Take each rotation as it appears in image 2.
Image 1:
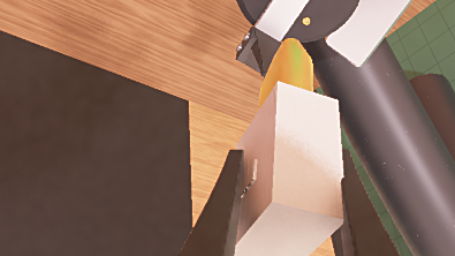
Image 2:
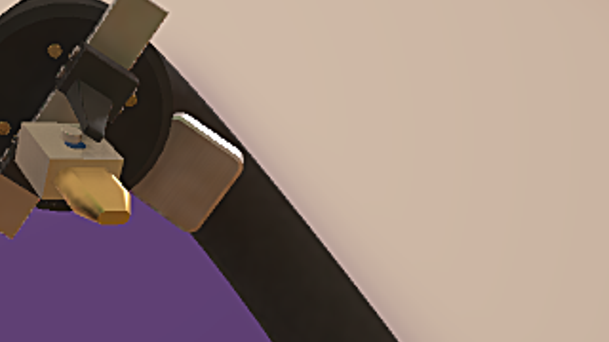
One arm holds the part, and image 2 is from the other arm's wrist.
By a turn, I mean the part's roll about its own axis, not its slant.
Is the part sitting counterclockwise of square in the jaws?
yes
